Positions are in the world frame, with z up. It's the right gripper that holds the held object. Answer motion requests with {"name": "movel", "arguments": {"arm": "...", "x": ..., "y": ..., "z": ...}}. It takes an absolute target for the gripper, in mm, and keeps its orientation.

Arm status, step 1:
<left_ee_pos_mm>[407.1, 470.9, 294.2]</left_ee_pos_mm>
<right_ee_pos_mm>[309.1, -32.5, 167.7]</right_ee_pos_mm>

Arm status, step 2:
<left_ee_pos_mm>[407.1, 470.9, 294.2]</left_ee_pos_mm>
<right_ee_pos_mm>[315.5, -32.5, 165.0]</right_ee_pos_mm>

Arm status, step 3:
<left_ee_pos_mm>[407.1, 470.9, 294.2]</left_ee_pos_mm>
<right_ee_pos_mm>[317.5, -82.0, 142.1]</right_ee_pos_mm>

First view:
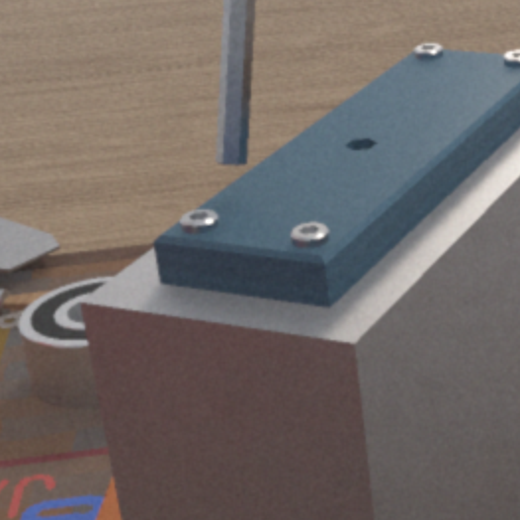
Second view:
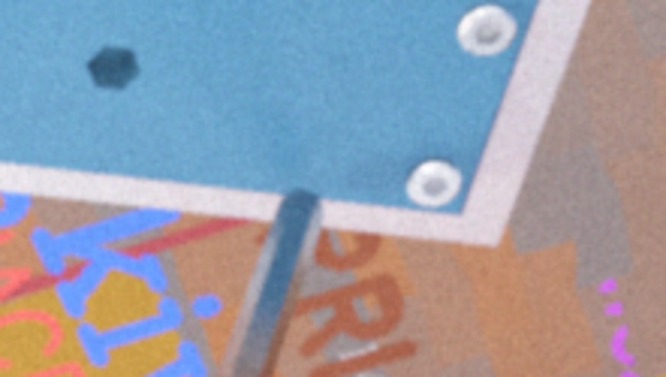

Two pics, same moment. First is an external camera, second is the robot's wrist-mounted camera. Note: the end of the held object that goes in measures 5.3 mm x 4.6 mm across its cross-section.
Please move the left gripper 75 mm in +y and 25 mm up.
{"name": "movel", "arguments": {"arm": "left", "x": 407.1, "y": 545.9, "z": 319.2}}
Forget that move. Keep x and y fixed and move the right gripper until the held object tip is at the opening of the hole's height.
{"name": "movel", "arguments": {"arm": "right", "x": 317.5, "y": -82.0, "z": 137.6}}
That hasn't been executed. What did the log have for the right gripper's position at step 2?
[315.5, -32.5, 165.0]
